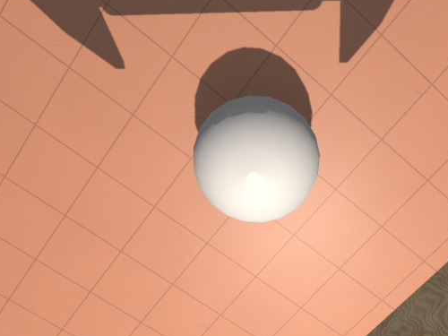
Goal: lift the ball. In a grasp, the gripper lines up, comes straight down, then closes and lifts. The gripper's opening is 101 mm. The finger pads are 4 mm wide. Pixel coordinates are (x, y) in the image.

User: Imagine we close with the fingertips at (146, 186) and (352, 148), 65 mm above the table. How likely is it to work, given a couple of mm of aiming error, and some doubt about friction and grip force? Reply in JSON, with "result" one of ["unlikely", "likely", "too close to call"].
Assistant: {"result": "unlikely"}
